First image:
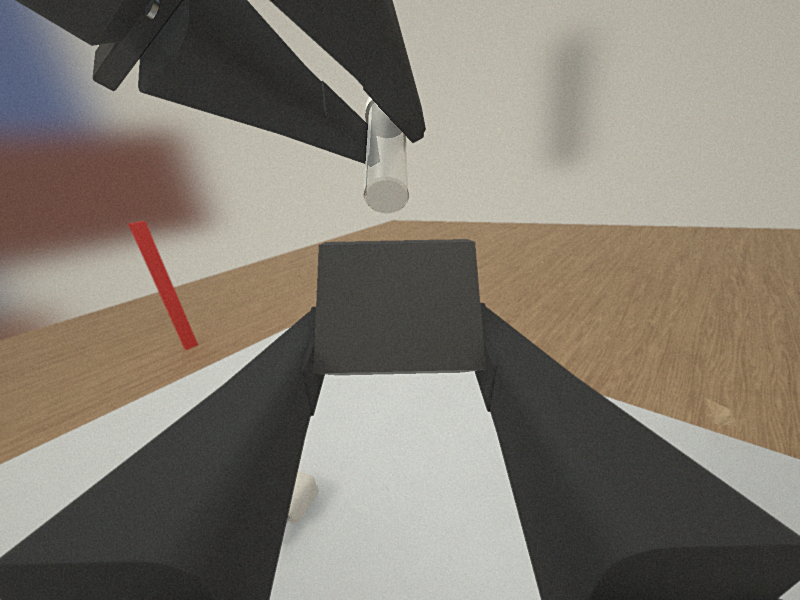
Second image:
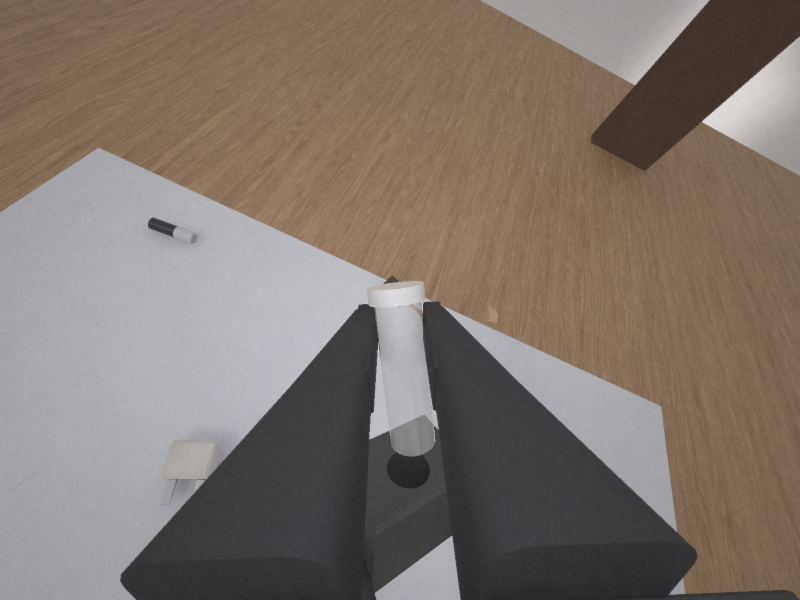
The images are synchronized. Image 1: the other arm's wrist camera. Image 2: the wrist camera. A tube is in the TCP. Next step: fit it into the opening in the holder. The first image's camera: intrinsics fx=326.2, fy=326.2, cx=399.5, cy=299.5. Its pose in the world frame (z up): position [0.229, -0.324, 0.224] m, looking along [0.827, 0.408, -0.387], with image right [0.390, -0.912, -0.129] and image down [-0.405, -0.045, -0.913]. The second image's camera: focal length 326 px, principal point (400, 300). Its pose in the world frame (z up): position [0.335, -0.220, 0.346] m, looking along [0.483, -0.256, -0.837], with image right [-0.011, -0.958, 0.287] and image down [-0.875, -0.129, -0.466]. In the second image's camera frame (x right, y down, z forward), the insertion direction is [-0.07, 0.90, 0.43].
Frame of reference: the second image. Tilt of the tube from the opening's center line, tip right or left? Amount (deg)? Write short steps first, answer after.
Tip at (413, 443)
50 mm back along its center line: (399, 322)
If it were straight, that would be at (426, 336)
The difference has a component of 29.6 px left
At about 2.83 px/mm, that's 29.6 / 2.83 = 10.5 mm
Its rear end leans asin(10.5 / 50) = 12° that way, so its tip points right
Final answer: right, 12 degrees
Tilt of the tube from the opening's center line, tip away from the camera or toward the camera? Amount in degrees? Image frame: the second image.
toward, 15 degrees
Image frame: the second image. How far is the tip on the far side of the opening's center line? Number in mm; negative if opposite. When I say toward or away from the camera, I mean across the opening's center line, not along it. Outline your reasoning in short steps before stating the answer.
The second image: tip at (413, 443), opening at (408, 468)
The first image: tip at (386, 197), opening at (395, 255)
Let g be the gap along the axis, d the offset away from the second image's camera, and s the offset to the right in the second image
s ≈ 1.0 mm
In the second image it looks 8.9 mm out along the axis: 0.61 g + 0.79 d = 8.9
In the first image it looks 22.2 mm out along the axis: 0.93 g - 0.28 d + 0.24 s = 22.2
Solving: g = 21.9 mm, d = -5.7 mm
Final answer: -5.7
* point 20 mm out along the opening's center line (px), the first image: (394, 208)
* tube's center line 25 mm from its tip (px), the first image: (386, 158)
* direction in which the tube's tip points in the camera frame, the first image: [0.02, 0.84, -0.54]
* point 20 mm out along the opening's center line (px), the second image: (412, 435)
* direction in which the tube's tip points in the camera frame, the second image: [0.11, 0.98, 0.16]
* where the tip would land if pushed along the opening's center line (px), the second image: (409, 480)
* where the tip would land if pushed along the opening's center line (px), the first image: (387, 250)
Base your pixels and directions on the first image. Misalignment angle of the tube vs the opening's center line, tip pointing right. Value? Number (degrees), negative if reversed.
-1
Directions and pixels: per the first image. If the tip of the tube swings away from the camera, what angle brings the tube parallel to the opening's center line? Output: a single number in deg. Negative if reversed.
19
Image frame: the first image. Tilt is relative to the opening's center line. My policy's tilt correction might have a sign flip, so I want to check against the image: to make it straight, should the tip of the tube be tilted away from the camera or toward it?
The tip should be tilted away from the camera.
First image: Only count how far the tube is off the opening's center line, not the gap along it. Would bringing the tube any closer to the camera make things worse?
Yes
